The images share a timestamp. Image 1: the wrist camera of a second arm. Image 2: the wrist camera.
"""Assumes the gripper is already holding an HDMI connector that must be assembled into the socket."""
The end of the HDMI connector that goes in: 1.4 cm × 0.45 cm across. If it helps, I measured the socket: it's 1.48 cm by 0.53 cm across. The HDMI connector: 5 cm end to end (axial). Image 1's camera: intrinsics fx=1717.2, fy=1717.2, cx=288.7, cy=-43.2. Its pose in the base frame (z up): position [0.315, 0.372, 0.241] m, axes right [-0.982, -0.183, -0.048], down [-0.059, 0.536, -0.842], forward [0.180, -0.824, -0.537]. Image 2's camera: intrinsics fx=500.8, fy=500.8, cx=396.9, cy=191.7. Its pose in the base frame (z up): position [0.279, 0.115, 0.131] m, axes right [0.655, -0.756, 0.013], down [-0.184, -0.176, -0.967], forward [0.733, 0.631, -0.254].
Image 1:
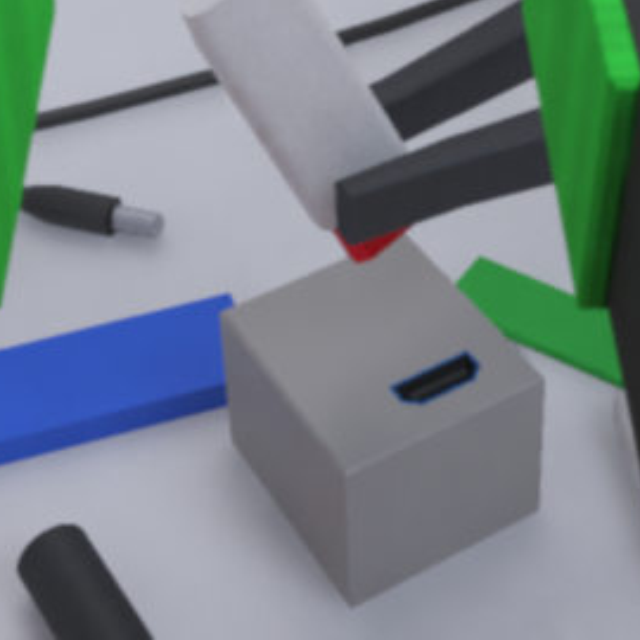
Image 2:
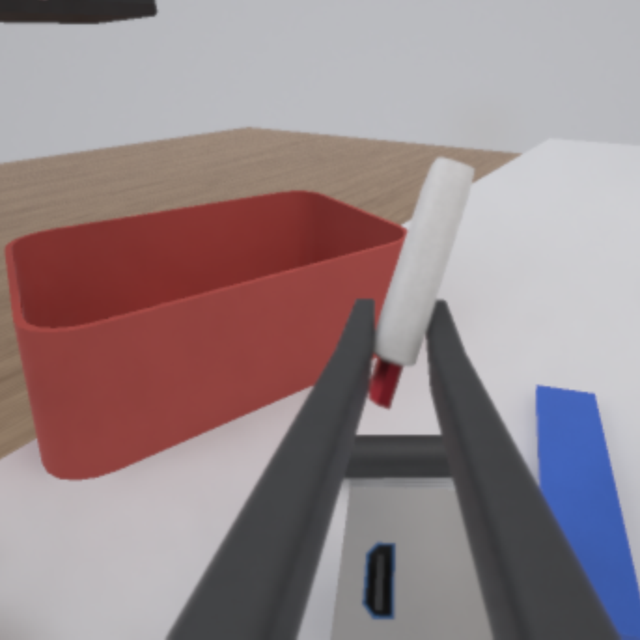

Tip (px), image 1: (391, 235)
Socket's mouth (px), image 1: (438, 380)
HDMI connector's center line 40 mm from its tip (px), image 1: (262, 34)
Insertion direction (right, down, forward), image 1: [0.05, 0.84, 0.54]
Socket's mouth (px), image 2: (379, 578)
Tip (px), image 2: (378, 395)
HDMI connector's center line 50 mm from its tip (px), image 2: (452, 167)
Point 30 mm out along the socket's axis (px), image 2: (380, 458)
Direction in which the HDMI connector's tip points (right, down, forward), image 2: [-0.31, 0.94, -0.10]
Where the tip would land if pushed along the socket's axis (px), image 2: (377, 537)
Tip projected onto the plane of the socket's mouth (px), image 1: (394, 405)

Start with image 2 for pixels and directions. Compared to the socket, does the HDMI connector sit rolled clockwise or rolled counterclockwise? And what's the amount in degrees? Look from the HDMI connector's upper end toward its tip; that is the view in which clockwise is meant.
0 deg

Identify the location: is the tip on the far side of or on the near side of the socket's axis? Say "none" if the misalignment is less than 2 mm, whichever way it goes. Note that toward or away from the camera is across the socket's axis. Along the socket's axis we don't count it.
Far side

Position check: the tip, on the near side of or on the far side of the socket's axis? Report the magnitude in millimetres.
Far side, 9.2 mm

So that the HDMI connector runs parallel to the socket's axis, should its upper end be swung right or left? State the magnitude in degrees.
Left, 18 deg

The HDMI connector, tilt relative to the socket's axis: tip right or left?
Left

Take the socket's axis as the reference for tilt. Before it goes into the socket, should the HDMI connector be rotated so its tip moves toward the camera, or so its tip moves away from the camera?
It should be rotated so its tip moves away from the camera.

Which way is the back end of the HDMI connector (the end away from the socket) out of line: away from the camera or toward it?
Away from the camera

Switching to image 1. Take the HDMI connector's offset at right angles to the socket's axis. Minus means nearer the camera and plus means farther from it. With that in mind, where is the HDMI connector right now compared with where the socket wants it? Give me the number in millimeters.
-5.6 mm

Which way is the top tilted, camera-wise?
Away from the camera.

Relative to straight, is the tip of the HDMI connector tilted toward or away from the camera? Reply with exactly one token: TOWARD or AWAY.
TOWARD
